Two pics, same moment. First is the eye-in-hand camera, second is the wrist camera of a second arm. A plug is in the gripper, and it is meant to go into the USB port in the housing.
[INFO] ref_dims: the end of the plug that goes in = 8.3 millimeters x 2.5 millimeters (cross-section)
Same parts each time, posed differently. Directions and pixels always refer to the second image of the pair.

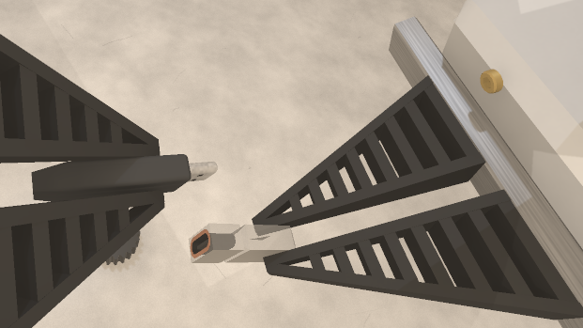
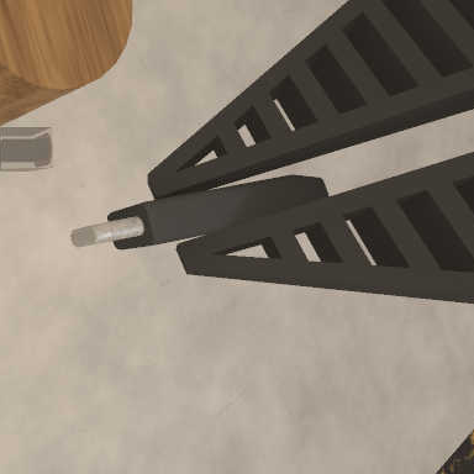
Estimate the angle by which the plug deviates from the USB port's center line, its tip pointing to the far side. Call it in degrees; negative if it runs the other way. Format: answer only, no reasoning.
-5
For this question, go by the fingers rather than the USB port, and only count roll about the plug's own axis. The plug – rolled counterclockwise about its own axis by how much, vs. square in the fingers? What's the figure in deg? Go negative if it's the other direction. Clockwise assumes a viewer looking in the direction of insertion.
13
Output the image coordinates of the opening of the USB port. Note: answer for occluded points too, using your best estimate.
(41, 150)
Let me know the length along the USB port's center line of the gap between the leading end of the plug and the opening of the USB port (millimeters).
1.6

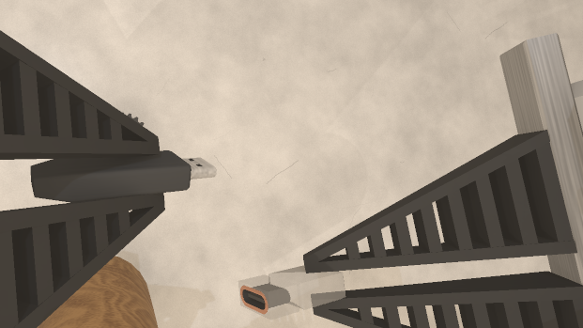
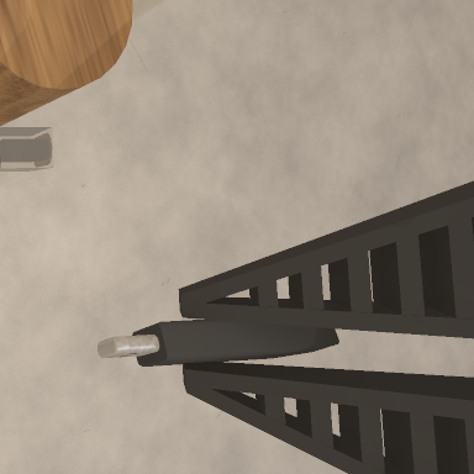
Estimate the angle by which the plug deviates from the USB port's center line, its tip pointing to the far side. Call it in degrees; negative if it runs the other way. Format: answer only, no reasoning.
1
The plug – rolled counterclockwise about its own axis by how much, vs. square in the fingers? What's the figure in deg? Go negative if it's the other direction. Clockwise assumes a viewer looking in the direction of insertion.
-24
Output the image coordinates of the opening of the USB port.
(41, 150)
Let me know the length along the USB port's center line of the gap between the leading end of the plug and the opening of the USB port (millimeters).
9.0

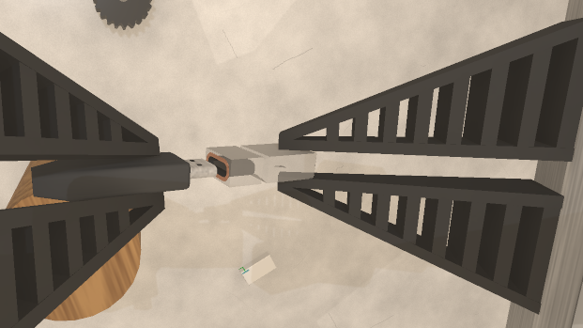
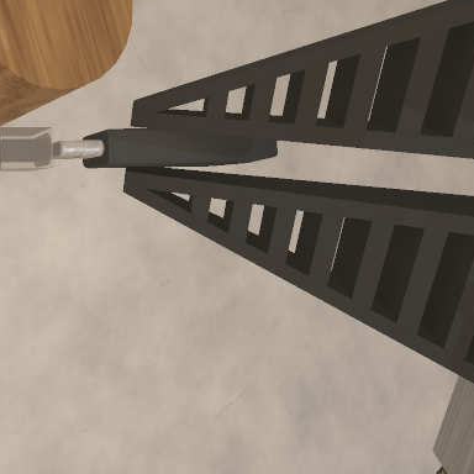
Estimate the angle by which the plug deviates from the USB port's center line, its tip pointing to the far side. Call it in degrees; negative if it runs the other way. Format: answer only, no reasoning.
0
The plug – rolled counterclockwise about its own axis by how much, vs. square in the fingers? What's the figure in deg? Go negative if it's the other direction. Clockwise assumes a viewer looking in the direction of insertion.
-19
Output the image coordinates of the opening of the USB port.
(41, 150)
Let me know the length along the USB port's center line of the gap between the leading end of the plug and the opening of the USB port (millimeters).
1.9
